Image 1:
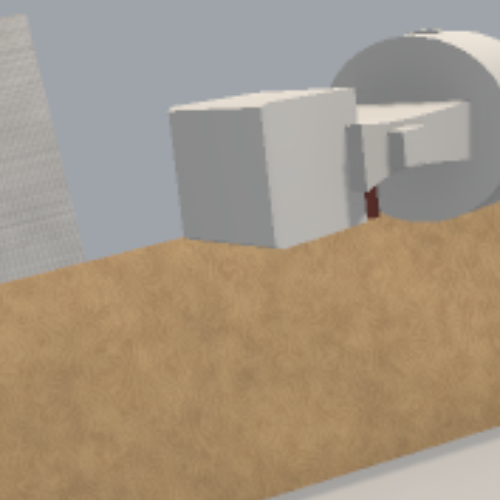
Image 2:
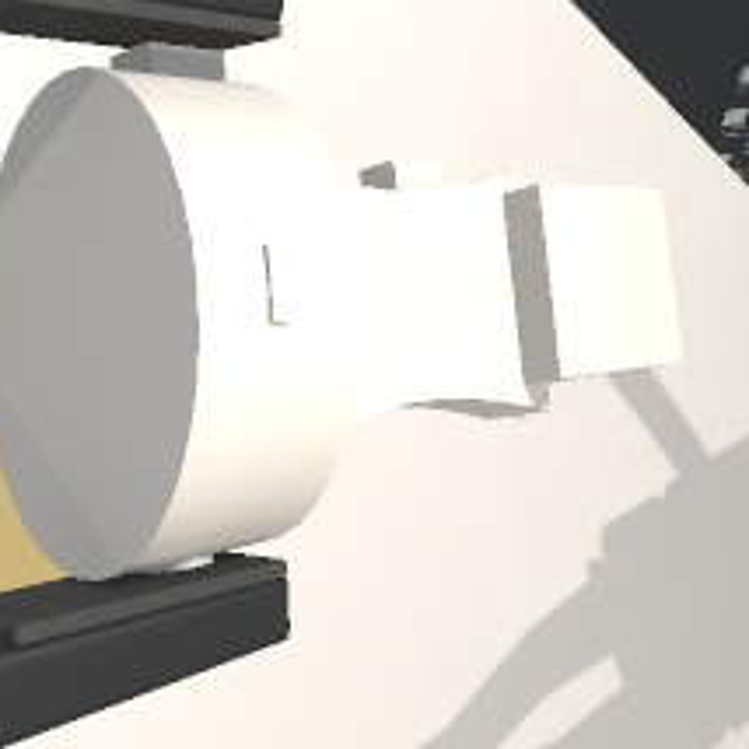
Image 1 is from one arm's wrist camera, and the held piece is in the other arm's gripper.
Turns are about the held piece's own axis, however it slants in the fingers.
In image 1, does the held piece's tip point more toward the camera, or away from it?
toward

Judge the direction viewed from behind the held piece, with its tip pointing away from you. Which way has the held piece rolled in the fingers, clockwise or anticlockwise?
anticlockwise
